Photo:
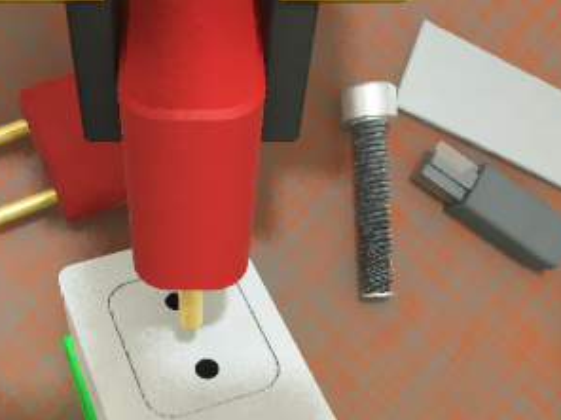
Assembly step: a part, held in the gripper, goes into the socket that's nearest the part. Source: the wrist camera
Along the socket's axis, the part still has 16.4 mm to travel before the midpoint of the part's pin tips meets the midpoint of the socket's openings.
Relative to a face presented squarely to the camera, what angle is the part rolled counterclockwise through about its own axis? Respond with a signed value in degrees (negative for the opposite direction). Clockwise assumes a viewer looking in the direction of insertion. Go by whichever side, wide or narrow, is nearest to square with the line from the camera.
0

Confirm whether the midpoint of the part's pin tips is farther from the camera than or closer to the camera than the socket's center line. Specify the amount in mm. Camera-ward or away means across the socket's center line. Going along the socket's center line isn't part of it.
1 mm farther

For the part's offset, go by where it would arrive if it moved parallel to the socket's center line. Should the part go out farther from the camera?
No

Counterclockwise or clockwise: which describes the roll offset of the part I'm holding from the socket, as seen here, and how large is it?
Clockwise, 20°.
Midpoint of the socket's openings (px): (191, 333)
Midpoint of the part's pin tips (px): (190, 282)
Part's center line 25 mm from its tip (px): (190, 190)
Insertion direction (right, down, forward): [0.00, 0.55, 0.84]
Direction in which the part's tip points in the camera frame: [0.00, 0.55, 0.84]
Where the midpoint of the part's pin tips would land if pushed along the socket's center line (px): (190, 330)
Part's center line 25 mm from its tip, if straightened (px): (190, 190)
